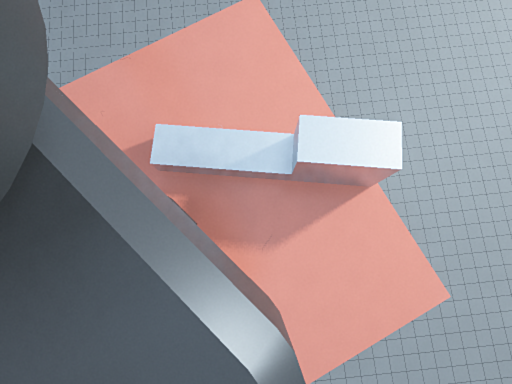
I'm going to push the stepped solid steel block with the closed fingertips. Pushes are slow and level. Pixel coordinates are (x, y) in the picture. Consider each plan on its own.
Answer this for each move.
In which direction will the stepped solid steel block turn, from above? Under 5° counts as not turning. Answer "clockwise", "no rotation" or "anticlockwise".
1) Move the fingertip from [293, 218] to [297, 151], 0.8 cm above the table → anticlockwise
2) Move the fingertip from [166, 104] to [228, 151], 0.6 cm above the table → anticlockwise
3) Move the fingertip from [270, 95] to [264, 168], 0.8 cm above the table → anticlockwise
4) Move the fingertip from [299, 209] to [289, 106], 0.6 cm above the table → anticlockwise
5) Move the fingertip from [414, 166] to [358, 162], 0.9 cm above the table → no rotation
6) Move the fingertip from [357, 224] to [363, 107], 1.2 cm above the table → anticlockwise
